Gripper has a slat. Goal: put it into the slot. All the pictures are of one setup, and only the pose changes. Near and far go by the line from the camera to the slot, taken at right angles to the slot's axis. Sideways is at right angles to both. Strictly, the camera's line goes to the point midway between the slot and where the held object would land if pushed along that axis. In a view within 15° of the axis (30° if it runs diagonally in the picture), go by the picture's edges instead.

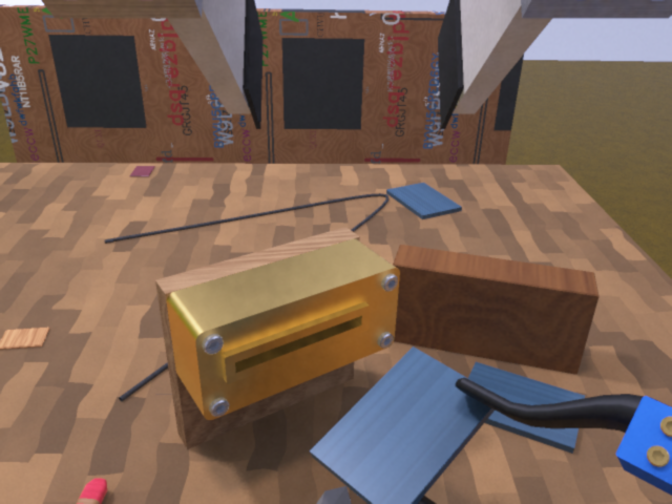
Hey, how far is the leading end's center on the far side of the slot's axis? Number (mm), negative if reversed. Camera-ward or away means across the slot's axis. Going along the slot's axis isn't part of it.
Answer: 8.7
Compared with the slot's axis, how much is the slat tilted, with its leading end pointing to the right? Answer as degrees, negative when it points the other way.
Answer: -10
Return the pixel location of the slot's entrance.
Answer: (302, 342)

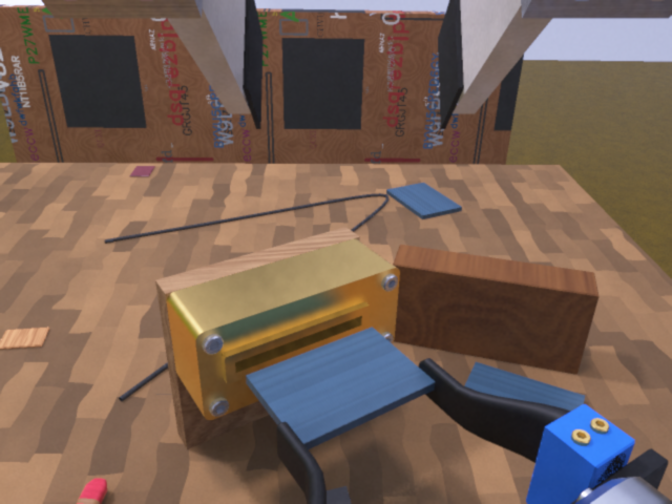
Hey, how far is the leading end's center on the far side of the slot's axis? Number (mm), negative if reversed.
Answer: 0.0
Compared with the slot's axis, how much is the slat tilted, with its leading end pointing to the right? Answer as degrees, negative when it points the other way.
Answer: 0
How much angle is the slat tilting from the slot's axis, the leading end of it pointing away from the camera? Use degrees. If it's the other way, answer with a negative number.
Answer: 0
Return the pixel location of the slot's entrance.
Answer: (302, 342)

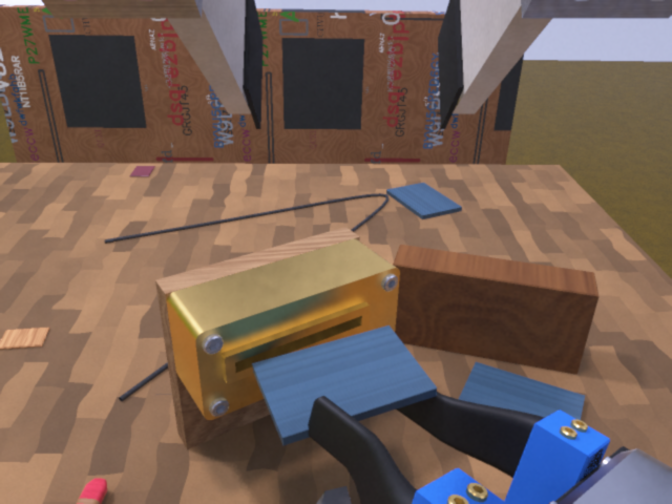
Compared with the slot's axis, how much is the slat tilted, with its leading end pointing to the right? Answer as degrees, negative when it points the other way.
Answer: 10
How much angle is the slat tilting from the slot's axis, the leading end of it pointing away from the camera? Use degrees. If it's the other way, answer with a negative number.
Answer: 6
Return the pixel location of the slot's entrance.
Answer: (302, 342)

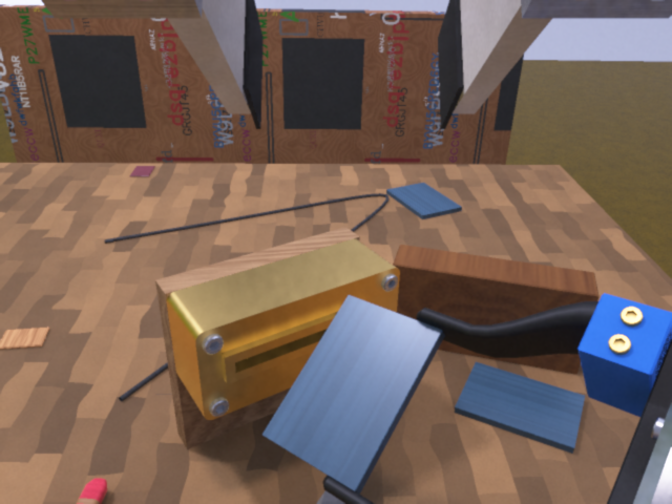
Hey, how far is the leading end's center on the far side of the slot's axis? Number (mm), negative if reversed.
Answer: -14.7
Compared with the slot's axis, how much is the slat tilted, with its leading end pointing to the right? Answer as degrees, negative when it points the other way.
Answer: -17
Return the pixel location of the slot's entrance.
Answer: (302, 342)

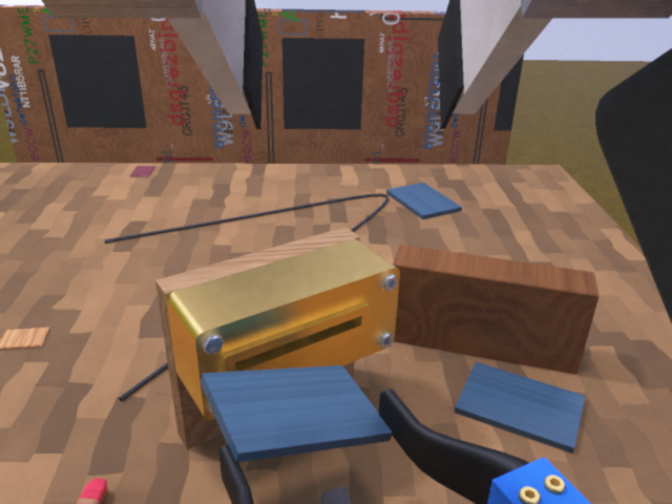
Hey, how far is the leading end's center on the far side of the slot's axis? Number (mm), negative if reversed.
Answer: -8.6
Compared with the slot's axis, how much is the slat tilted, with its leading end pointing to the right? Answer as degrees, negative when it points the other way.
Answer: 6
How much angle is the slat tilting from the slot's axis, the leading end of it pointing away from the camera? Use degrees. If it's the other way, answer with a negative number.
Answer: 3
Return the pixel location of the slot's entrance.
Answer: (302, 342)

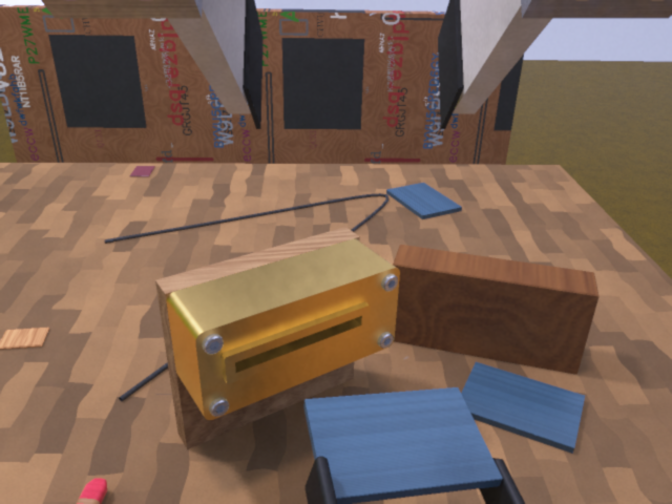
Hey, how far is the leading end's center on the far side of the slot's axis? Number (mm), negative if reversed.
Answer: 5.3
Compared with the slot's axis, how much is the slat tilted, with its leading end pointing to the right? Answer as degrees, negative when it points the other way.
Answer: 20
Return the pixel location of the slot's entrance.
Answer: (302, 342)

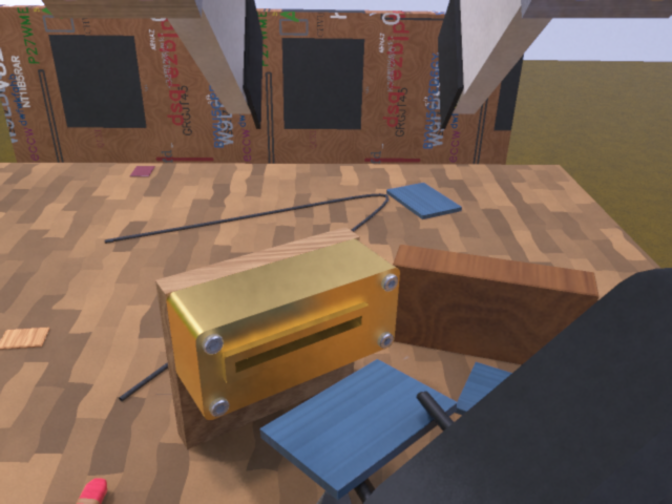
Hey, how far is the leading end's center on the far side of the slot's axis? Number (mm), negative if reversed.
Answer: 1.5
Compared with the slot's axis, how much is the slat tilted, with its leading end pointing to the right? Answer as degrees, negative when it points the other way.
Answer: -12
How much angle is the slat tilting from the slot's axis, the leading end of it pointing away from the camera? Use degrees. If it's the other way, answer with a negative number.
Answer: 1
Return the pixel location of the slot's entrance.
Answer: (302, 342)

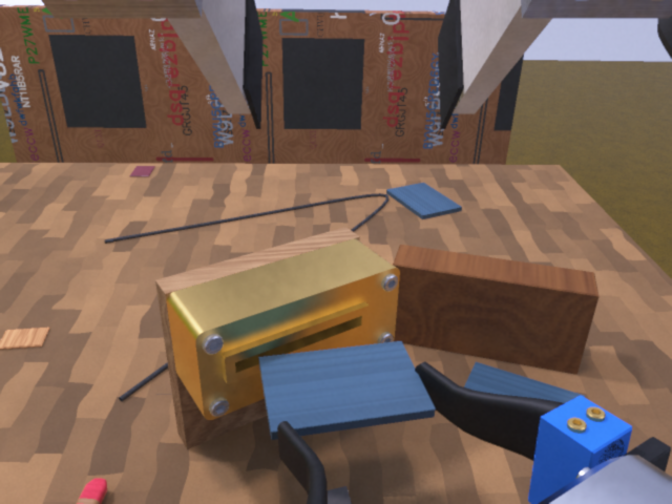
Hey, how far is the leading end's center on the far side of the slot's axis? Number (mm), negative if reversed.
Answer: 4.5
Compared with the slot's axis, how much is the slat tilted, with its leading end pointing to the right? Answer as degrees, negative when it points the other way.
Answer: 17
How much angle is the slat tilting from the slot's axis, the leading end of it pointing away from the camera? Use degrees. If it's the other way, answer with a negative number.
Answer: 12
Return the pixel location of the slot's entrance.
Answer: (302, 342)
